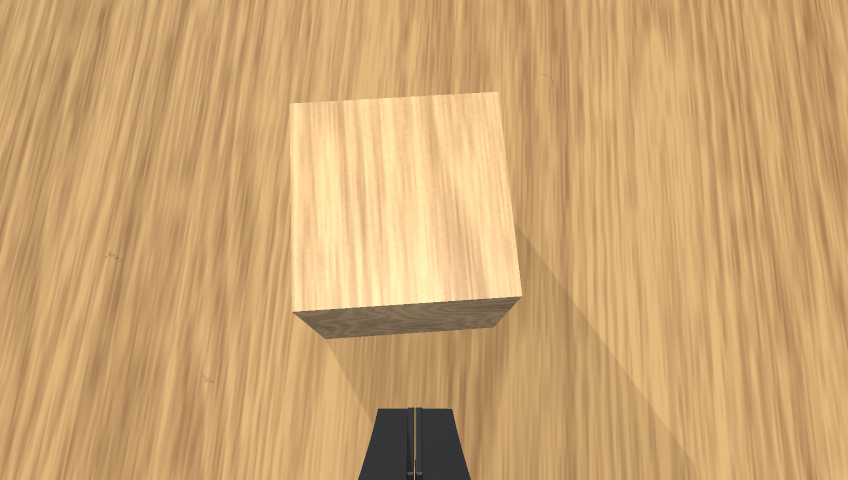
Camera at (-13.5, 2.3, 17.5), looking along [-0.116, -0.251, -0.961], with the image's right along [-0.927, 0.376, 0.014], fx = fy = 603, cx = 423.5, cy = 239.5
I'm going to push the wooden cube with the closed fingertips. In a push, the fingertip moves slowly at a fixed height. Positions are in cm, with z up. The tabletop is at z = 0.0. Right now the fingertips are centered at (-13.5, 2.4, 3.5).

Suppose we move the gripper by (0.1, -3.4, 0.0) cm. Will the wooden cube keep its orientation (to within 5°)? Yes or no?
No

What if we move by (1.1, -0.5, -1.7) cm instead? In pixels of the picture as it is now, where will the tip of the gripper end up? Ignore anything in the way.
(367, 418)

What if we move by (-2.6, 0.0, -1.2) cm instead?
(514, 376)

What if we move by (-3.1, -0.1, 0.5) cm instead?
(545, 359)

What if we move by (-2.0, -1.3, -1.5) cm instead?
(469, 340)
